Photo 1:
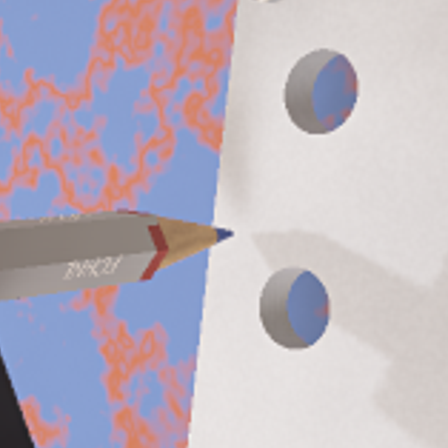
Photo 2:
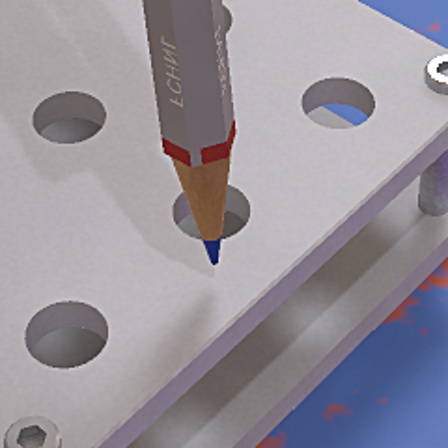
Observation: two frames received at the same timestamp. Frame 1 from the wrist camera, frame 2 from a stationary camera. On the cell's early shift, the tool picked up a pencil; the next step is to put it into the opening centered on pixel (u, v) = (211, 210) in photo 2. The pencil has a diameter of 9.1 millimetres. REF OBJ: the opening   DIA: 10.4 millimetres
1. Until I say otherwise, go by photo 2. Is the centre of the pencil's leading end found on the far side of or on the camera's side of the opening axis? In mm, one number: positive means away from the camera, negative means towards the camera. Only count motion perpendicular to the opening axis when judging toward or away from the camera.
-11.7
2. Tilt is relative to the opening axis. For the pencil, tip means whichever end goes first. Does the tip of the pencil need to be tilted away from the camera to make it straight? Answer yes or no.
yes
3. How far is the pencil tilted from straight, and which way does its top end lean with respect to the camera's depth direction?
7 degrees, top end away from the camera
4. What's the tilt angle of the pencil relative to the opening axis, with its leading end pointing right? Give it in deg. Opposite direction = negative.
4
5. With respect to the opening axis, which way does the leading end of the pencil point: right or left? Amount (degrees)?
Right, 4°
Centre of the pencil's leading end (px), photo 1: (230, 233)
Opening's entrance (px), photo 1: (293, 308)
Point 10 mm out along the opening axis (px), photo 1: (239, 310)
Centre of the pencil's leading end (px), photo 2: (214, 262)
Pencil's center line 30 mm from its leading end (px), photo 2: (191, 72)
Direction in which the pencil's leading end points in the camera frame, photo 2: [0.09, 0.80, 0.59]
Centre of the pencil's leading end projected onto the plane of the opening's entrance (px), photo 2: (215, 279)
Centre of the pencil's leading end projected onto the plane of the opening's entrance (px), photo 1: (248, 233)
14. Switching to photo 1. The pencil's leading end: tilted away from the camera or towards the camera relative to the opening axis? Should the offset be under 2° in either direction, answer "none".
Away
